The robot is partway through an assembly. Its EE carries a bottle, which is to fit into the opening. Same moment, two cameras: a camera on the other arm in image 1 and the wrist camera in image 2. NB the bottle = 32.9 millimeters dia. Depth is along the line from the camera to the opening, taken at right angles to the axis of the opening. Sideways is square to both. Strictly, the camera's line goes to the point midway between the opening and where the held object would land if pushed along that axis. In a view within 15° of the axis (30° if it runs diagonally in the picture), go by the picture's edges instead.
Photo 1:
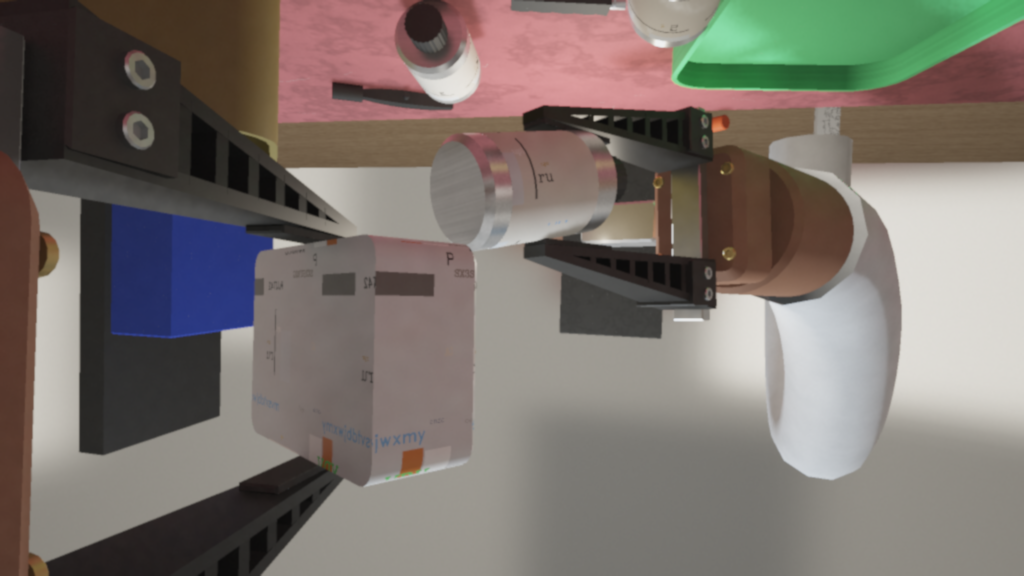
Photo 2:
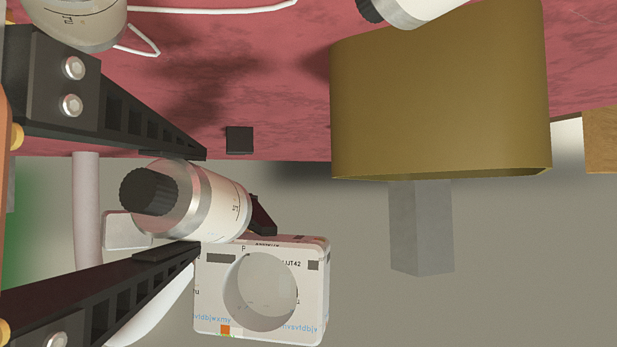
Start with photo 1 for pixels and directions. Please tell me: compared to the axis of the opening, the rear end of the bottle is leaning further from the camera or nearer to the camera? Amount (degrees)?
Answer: 5 degrees nearer
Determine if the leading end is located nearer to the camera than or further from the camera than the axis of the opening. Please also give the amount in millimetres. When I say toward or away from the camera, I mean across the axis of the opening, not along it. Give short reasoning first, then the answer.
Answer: Photo 1: leading end at [455, 194], opening at [395, 344]
Photo 2: leading end at [224, 211], opening at [259, 291]
Let g be the gap along the axis, d the offset away from photo 1's camera, and s the offset downward in photo 1
s ≈ -43.6 mm
In photo 1 it looks 17.6 mm out along the axis: 0.86 g - 0.5 d - 0.08 s = 17.6
In photo 2 it looks -42.2 mm across the axis (down is positive): 0.66 d + 0.75 s = -42.2
Solving: g = 8.0 mm, d = -14.4 mm
Answer: 14.4 mm nearer
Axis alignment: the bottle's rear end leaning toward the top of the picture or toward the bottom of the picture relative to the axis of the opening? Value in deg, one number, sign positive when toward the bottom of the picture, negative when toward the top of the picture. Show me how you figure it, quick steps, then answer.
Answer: Leading end at [455, 194]
50 mm back along its center line: [584, 181]
If it were straight, that would be at [575, 214]
The difference has a component of 31.4 px toward the top of the picture
At about 3.01 px/mm, that's 31.4 / 3.01 = 10.4 mm
Its rear end leans asin(10.4 / 50) = 12° that way, so its leading end points toward the bottom of the picture
Answer: -12
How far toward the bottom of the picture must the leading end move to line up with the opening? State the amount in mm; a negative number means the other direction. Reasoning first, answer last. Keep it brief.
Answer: Leading end at [455, 194], opening at [395, 344]
Gap along the axis ≈ 8.2 mm
Pushed straight in, it lands at [431, 190]
Its miss has a component of 156.0 px toward the top of the picture
Scale that way ≈ 3.58 px/mm
Offset = 156.0 / 3.58 = 43.6 mm
Answer: 43.6
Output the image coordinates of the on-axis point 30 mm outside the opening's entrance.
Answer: [476, 341]
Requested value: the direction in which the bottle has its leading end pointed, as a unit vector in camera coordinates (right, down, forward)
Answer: [-0.79, 0.18, -0.58]
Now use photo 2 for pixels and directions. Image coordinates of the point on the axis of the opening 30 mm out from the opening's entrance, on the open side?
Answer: [237, 312]
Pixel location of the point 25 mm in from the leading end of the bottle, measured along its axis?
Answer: [197, 204]
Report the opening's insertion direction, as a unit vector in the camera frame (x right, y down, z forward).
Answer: [0.19, 0.03, 0.98]
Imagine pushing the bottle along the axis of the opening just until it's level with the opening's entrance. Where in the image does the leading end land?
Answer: [231, 210]
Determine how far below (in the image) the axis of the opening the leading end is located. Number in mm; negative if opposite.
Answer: -45.5
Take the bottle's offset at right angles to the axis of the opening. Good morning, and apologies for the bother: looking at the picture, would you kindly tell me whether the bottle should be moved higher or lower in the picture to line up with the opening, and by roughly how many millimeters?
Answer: Lower, by 45.5 mm
